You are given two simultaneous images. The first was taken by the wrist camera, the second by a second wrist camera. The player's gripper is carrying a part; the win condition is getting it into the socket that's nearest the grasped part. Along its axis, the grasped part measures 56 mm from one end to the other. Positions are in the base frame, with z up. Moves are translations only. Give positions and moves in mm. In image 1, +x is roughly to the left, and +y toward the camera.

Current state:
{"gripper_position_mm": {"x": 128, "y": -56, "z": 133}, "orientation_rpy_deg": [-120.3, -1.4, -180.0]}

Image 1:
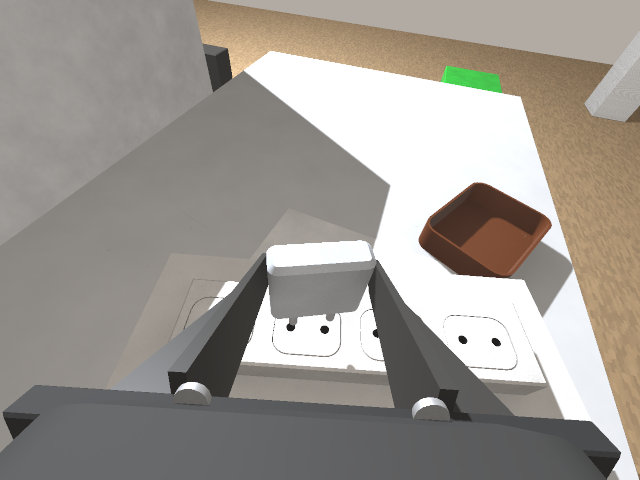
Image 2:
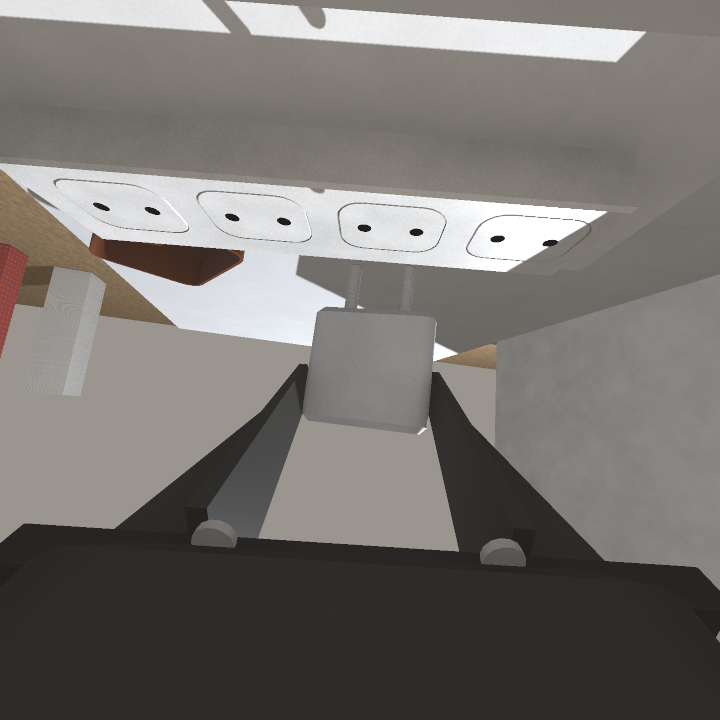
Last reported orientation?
[-120.3, -1.4, -180.0]
